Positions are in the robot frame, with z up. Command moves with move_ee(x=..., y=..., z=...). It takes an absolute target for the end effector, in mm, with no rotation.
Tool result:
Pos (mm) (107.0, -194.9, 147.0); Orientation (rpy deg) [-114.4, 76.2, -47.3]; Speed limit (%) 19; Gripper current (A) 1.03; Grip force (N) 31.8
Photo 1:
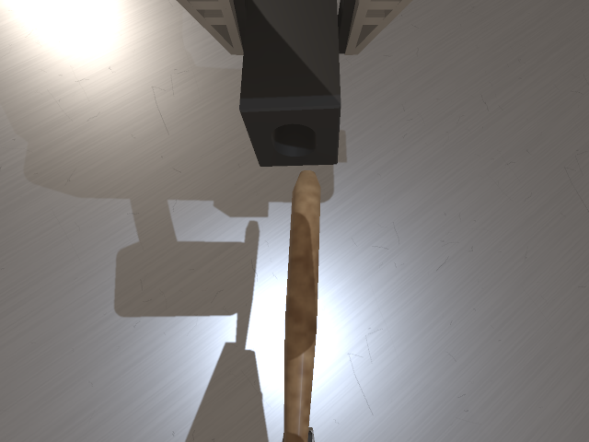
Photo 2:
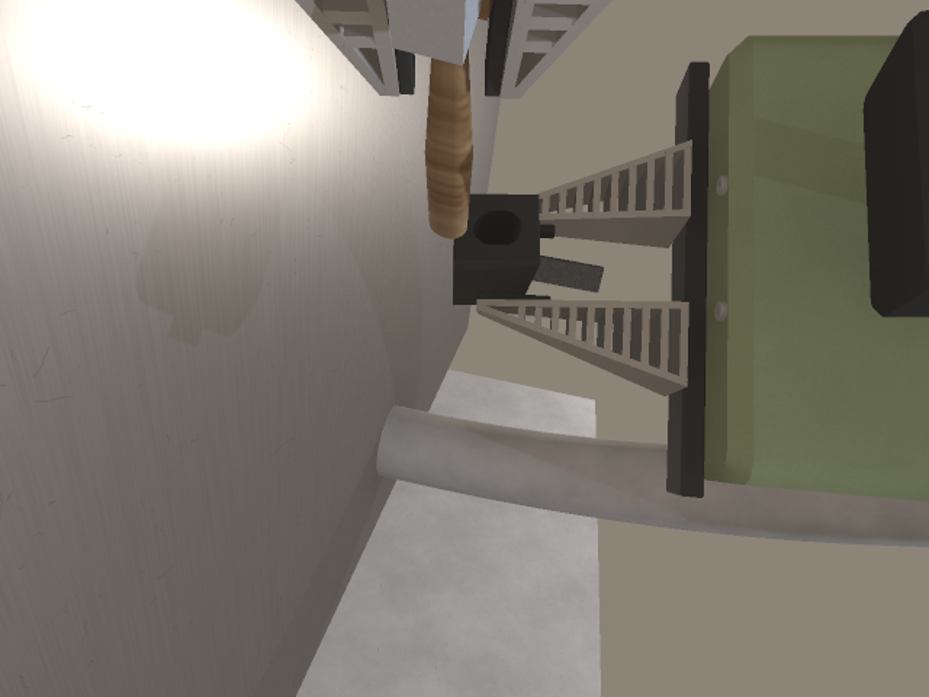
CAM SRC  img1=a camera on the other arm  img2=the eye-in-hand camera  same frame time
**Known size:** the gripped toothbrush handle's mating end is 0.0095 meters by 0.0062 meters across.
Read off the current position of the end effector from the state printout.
(107.0, -194.9, 147.0)
